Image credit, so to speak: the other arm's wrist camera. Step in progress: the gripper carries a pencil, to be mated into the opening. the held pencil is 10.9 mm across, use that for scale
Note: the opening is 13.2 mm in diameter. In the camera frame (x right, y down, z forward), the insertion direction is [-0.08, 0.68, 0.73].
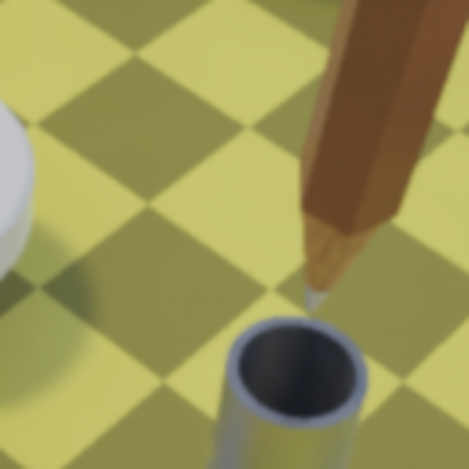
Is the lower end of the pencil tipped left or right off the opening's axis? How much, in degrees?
Left, 2 degrees
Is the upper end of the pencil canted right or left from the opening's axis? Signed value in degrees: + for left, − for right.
-2
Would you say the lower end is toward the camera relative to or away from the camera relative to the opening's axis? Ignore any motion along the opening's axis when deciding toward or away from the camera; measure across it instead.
Away
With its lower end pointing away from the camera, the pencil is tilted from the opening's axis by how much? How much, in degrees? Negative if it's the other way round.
+12
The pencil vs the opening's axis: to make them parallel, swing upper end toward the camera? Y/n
No
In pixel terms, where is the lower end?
x=311, y=306
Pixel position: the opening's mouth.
x=297, y=370
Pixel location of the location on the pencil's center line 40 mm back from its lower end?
x=380, y=87
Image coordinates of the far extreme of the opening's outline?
x=307, y=326
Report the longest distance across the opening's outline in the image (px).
121 px
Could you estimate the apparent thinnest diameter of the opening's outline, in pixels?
92 px
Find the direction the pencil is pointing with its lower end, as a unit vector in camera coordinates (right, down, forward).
[-0.08, 0.51, 0.86]
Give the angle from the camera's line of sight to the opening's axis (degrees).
40 degrees
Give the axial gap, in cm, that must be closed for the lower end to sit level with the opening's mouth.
0.93 cm
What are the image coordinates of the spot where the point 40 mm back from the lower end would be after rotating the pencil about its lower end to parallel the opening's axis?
x=375, y=19
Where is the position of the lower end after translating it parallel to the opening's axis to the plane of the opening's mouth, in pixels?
x=299, y=361
